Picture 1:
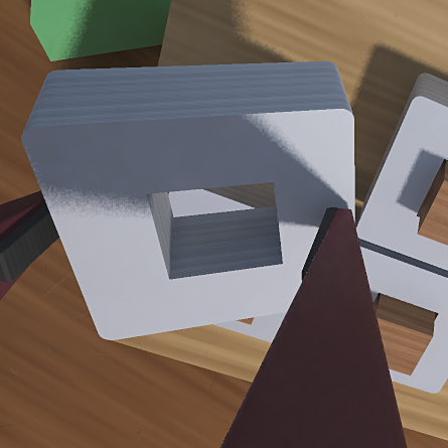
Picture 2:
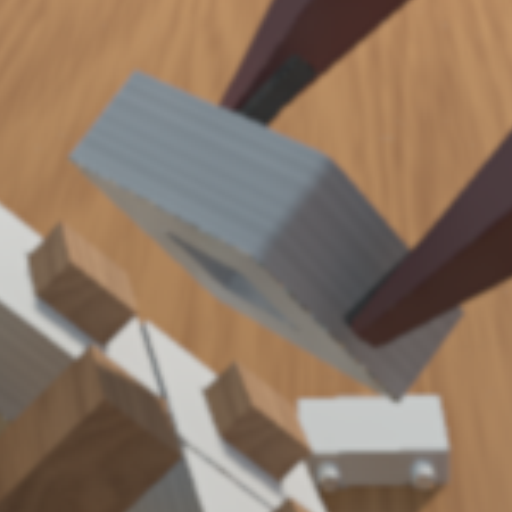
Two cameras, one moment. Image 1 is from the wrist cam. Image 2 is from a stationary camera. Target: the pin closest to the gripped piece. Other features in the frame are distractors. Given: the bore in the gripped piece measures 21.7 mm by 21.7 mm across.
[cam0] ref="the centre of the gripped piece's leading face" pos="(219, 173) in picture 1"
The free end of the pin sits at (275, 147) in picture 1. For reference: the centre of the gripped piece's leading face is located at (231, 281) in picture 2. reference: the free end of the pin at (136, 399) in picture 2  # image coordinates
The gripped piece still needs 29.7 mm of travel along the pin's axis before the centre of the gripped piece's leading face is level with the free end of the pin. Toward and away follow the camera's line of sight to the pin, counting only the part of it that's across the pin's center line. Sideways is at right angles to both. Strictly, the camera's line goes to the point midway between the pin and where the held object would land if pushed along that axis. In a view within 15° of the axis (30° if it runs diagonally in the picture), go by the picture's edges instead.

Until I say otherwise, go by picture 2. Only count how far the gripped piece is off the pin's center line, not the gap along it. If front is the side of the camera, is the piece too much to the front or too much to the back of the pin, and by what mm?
Too much to the front, 8.0 mm.
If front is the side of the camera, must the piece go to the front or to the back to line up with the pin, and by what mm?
To the back, 8.0 mm.
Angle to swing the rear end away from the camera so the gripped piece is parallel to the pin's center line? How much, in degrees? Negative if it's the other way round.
-19
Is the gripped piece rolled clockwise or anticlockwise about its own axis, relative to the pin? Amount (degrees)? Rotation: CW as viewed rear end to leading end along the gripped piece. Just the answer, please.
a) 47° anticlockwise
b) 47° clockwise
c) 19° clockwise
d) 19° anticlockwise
d
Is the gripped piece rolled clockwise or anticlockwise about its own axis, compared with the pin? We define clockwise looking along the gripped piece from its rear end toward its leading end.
anticlockwise
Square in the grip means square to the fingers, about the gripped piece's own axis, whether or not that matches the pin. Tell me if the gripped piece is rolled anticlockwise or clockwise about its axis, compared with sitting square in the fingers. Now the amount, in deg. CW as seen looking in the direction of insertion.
clockwise, 2°
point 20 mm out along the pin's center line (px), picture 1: (251, 184)
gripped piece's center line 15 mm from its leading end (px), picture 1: (220, 217)
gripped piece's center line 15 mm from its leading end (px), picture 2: (282, 212)
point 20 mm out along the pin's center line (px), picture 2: (213, 324)
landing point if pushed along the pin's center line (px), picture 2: (114, 395)
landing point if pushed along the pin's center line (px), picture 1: (261, 119)
